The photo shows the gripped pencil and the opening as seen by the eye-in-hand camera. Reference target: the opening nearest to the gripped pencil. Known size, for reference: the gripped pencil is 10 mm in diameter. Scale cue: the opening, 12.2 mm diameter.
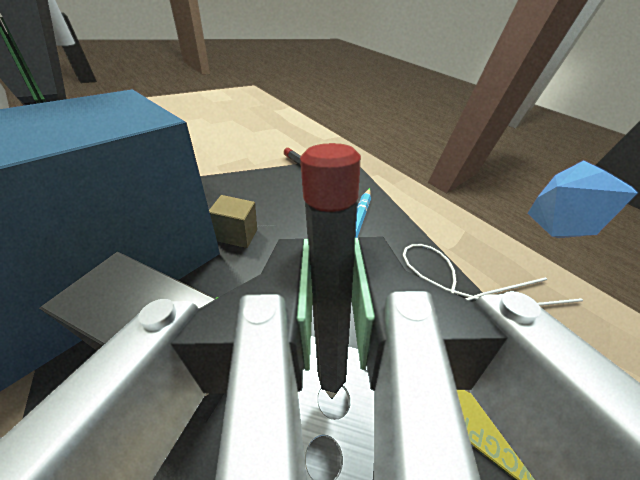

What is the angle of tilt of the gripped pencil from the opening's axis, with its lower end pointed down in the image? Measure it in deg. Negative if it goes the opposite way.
10
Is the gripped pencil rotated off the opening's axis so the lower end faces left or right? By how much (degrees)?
Right, 8°
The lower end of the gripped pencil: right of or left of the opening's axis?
Left
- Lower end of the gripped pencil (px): [331, 397]
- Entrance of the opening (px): [334, 399]
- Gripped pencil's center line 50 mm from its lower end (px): [331, 312]
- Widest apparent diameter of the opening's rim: 37 px
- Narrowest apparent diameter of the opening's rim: 31 px
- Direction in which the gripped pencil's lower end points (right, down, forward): [0.03, 0.81, 0.59]
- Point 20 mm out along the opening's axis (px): [343, 384]
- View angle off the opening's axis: 15°
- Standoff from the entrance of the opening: 2 mm
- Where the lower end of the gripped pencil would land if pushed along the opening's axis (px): [330, 399]
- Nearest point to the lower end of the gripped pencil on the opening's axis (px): [335, 397]
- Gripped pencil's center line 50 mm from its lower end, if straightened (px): [364, 345]
